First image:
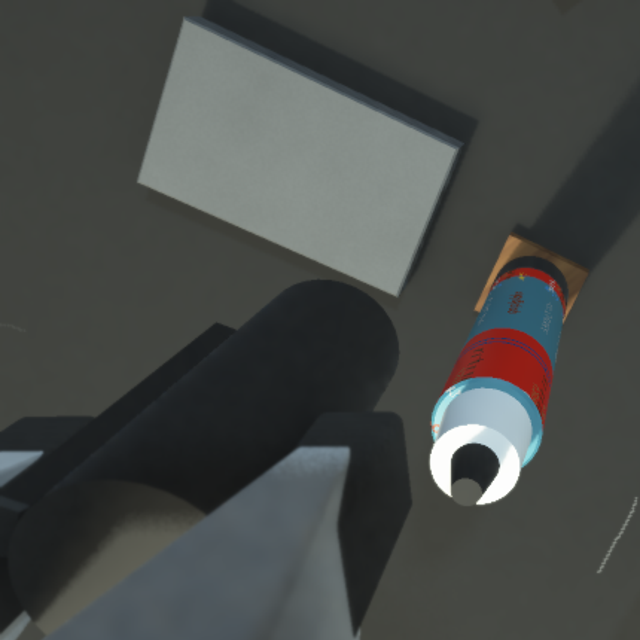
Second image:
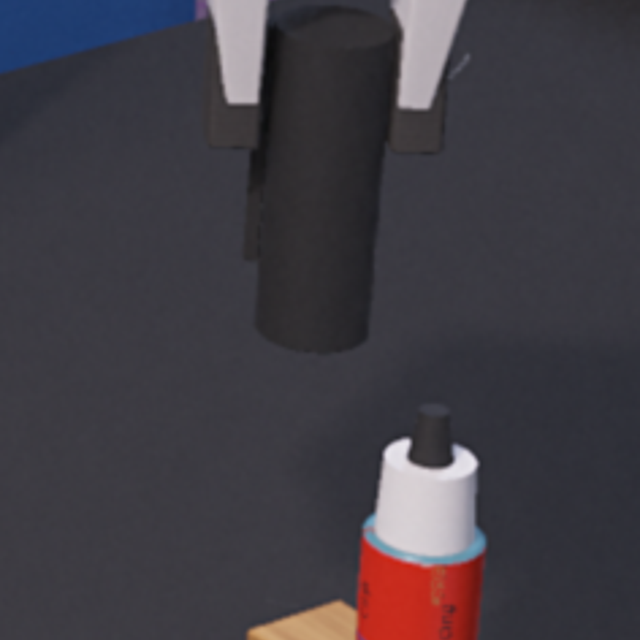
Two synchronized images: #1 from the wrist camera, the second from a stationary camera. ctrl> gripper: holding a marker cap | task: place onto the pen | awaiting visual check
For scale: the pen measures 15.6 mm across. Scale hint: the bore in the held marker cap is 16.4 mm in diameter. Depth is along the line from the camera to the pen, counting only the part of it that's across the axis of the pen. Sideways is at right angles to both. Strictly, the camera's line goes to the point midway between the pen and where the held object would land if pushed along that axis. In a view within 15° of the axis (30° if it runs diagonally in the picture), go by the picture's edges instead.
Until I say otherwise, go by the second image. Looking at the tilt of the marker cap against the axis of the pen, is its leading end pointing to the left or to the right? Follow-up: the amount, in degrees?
left, 1°

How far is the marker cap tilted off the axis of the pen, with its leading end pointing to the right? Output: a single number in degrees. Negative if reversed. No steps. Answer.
-1

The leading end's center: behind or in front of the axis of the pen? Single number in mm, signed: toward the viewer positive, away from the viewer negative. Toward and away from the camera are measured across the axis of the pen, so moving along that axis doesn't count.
-21.2

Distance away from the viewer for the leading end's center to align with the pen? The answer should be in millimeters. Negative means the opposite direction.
-21.2

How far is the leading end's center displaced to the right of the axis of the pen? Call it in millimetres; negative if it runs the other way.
-20.3

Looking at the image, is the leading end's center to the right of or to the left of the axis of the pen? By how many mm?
left, 20.3 mm

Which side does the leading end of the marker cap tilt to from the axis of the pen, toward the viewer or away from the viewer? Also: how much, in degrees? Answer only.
away, 1°

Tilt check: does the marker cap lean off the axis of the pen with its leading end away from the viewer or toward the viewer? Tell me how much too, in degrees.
away, 1°

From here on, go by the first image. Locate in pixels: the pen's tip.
(466, 492)

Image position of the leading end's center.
(330, 344)

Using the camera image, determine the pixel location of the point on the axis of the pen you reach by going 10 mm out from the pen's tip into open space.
(454, 528)

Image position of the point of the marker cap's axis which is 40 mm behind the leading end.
(202, 497)

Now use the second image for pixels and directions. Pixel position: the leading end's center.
(311, 328)

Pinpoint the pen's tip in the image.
(434, 410)

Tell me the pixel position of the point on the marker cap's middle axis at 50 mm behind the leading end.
(334, 44)

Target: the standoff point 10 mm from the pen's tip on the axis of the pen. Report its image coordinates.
(438, 351)

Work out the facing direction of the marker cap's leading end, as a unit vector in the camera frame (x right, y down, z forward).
[-0.02, 0.96, 0.29]

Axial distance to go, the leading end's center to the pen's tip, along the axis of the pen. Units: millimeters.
2.1 mm

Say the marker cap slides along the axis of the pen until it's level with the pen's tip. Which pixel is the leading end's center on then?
(310, 340)

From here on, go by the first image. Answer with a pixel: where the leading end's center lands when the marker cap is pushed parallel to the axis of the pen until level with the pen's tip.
(335, 339)
